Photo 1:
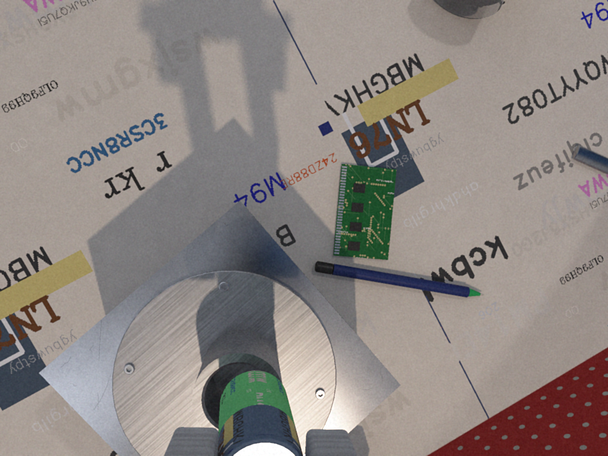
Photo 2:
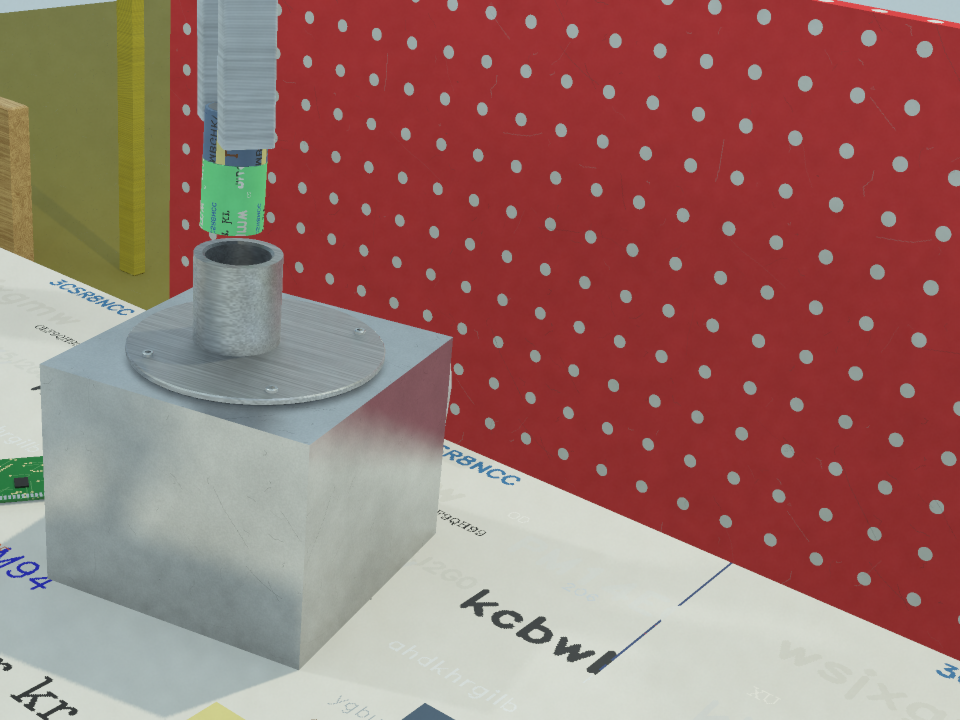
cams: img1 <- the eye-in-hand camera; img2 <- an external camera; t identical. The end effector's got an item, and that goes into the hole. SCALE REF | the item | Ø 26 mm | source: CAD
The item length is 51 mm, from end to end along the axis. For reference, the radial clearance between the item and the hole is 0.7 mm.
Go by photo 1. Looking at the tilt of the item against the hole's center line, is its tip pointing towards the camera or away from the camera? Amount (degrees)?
towards, 2°

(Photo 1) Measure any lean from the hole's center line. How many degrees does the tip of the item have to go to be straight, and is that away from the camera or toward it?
2°, away from the camera

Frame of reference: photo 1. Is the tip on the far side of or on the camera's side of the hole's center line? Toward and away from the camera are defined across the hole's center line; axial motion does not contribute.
camera's side

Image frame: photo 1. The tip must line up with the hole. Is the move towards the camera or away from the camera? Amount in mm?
away, 2 mm

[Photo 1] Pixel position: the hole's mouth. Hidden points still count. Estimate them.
(238, 398)

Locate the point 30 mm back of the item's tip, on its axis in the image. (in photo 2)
(235, 156)

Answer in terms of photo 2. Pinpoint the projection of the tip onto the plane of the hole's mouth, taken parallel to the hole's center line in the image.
(231, 247)

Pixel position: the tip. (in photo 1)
(254, 403)

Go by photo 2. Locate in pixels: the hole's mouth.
(238, 252)

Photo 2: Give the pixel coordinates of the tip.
(231, 227)

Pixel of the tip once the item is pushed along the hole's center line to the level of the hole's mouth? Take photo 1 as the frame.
(254, 394)

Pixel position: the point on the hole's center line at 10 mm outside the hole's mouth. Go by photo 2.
(239, 229)

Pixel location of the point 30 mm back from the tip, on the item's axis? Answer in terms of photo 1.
(258, 444)

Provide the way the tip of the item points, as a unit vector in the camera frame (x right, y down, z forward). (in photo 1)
[-0.15, -0.07, 0.99]

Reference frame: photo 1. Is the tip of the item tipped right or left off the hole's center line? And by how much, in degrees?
left, 3°

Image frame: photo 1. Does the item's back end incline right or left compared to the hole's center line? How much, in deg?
right, 3°
